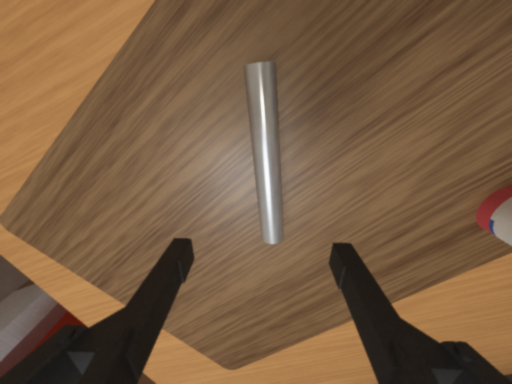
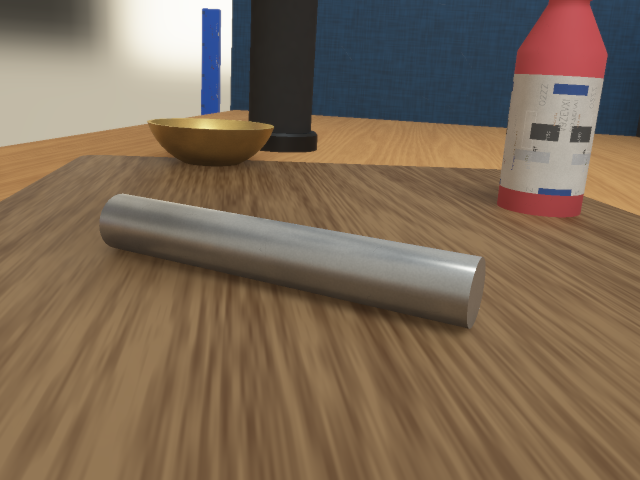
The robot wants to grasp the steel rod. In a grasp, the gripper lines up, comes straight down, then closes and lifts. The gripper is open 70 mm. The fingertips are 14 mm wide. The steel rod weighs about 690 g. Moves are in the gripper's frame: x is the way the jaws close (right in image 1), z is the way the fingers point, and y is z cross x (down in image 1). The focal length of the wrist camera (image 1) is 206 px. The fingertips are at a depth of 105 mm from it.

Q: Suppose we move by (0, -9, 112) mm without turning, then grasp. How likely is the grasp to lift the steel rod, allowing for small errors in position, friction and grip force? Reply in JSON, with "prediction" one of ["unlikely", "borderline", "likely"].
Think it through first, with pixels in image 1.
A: Open fingertips: (227, 165) and (298, 166)
Their height above the table: 10 mm
Way in: clear.
The fingers overlap it by 16 mm from their tips.
Width at the pads: 27 mm
Once gripped, the pads press on it about 5° from head-on.
Weight: about 690 g
Center of mass: (267, 165), 1 mm horizontally from the middle of where it's gripped
The pads can hold that.
Answer: {"prediction": "likely"}
